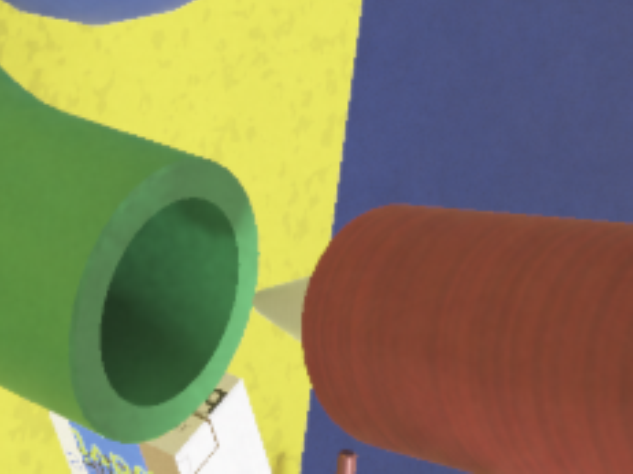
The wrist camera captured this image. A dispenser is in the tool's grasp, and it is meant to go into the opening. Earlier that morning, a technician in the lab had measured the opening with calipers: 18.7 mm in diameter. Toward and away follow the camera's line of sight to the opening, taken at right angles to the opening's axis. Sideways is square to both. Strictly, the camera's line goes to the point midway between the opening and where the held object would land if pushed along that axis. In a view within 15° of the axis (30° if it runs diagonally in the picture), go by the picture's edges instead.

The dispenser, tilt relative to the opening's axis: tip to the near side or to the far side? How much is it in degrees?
far side, 23°
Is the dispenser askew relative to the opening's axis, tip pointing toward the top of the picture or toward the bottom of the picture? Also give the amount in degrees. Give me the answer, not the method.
down, 6°
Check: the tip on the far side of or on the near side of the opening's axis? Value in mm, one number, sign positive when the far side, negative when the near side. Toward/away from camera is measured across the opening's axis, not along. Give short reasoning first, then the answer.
Tip at (263, 301), opening at (172, 301)
Gap along the axis ≈ 6.7 mm
Pushed straight in, it lands at (204, 278)
Its miss has a component of 22.4 px to the far side
Scale that way ≈ 6.59 px/mm
Offset = 22.4 / 6.59 = 3.4 mm
Answer: 3.4
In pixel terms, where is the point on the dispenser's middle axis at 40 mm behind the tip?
(582, 357)
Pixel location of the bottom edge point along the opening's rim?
(134, 405)
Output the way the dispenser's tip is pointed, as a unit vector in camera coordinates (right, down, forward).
[-0.49, 0.13, 0.86]
